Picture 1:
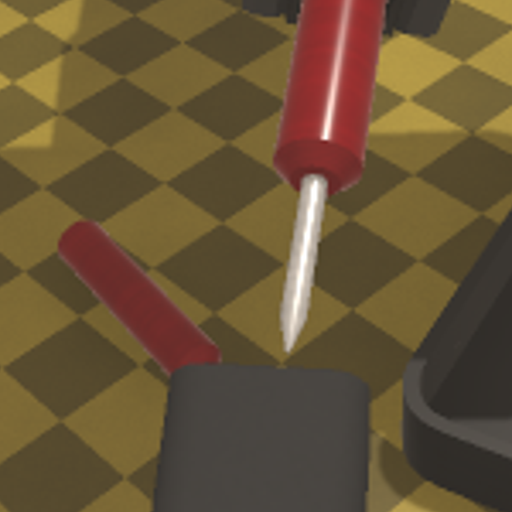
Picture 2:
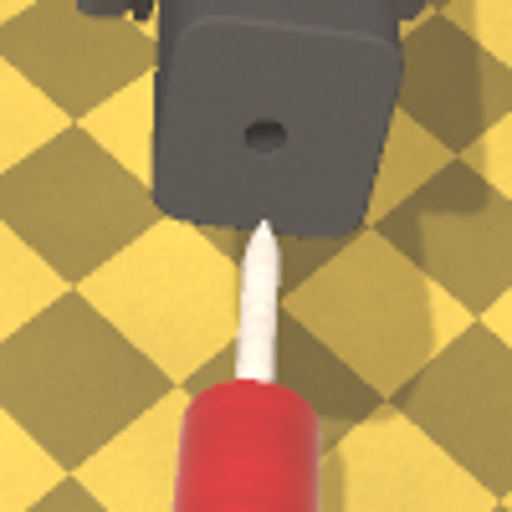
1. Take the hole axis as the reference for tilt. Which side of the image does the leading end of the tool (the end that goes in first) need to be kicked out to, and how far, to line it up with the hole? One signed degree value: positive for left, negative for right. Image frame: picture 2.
3°
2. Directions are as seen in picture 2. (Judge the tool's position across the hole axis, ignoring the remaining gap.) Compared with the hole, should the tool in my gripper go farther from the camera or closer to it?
It should go closer to the camera.
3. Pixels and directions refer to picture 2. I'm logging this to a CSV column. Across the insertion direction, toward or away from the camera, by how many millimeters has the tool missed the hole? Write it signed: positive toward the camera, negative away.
-1.9
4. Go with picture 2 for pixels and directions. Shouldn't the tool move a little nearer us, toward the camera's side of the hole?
Yes
